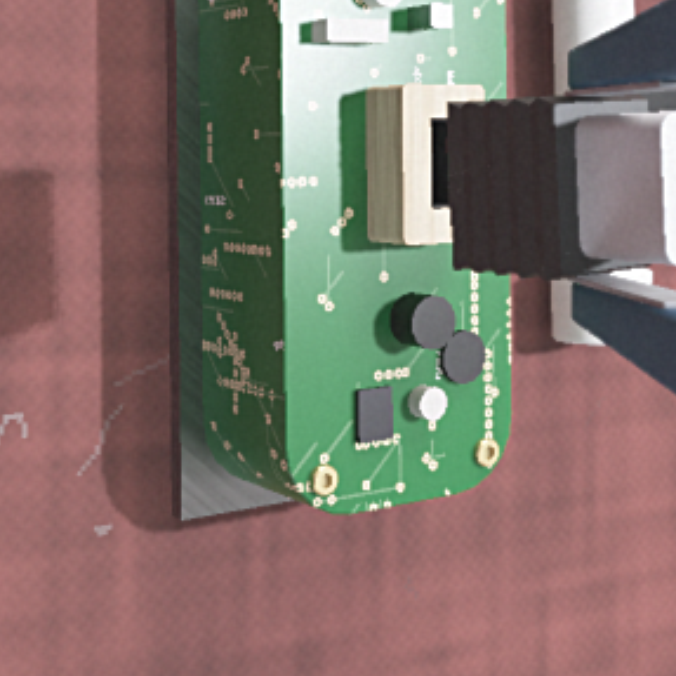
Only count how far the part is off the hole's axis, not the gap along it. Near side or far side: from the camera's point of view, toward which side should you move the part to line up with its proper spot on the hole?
Far side
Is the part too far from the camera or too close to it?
Too close to the camera, by 13.5 mm.
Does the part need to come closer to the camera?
No.
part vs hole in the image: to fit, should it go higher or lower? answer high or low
high
